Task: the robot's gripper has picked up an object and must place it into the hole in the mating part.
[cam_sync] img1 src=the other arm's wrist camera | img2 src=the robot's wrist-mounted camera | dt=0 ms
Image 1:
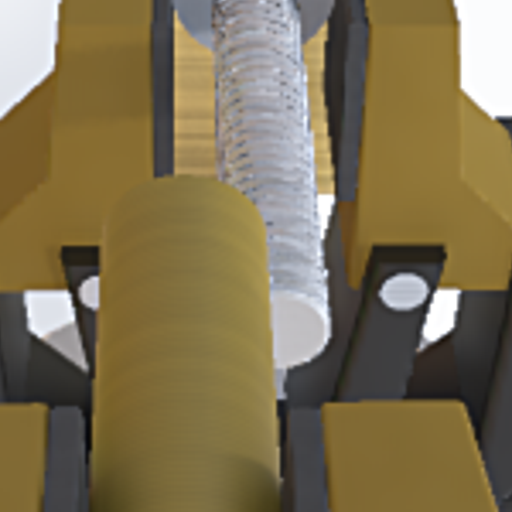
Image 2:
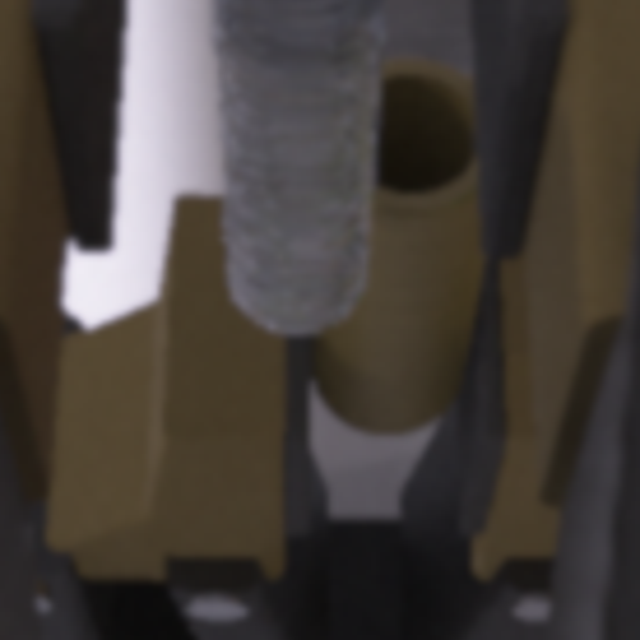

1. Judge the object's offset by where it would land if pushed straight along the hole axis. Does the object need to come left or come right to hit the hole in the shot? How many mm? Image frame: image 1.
Left, 6.2 mm
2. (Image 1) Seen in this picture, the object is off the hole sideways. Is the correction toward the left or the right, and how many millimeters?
Toward the left, 6.2 mm
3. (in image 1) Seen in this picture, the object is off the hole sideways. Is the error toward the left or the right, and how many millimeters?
Toward the right, 6.2 mm
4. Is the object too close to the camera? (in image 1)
No.
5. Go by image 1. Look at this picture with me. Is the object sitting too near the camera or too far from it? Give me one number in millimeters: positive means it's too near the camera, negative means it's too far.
-9.8 mm
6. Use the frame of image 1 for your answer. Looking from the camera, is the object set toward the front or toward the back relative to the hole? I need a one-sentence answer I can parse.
It is set toward the back.
